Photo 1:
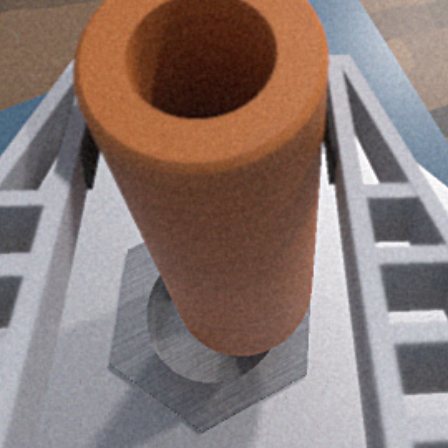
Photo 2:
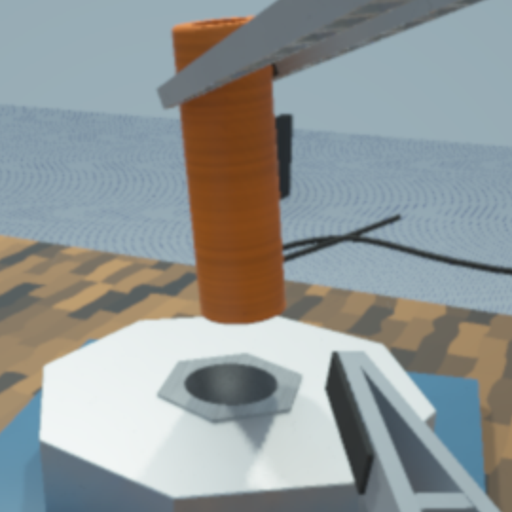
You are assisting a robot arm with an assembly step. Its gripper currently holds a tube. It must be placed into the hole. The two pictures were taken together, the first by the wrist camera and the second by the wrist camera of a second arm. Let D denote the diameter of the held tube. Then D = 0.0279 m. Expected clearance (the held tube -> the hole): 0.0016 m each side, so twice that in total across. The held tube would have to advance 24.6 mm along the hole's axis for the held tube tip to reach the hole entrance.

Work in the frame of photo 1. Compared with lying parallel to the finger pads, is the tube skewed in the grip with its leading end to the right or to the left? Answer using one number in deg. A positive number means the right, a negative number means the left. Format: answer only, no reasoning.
3

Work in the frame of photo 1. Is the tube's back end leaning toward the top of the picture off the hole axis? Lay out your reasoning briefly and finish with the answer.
Leading end at [244, 284]
50 mm back along its center line: [226, 188]
If it were straight, that would be at [246, 210]
The difference has a component of 21.4 px toward the top of the picture
At about 6.5 px/mm, that's 21.4 / 6.5 = 3.3 mm
Its back end leans asin(3.3 / 50) = 4° that way, so its leading end points toward the bottom of the picture
=> Yes

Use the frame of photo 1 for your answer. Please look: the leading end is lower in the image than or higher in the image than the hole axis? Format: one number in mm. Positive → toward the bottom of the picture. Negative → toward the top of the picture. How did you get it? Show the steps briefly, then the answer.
Leading end at [244, 284], hole at [215, 309]
Gap along the axis ≈ 24.6 mm
Pushed straight in, it lands at [243, 307]
Its miss has a component of 3.0 px toward the top of the picture
Scale that way ≈ 4.49 px/mm
Offset = 3.0 / 4.49 = 0.7 mm
=> -0.7

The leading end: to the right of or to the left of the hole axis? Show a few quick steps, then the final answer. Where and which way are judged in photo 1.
Leading end at [244, 284], hole at [215, 309]
Gap along the axis ≈ 24.6 mm
Pushed straight in, it lands at [243, 307]
Its miss has a component of 28.1 px to the right
Scale that way ≈ 4.35 px/mm
Offset = 28.1 / 4.35 = 6.5 mm
=> Right

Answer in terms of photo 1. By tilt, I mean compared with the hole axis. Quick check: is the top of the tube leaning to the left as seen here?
Yes.
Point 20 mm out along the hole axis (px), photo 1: [212, 291]
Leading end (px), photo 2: [243, 308]
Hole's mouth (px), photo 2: [231, 383]
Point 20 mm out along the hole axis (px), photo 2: [231, 327]
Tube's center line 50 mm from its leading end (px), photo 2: [230, 155]
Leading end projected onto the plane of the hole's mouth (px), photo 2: [242, 376]
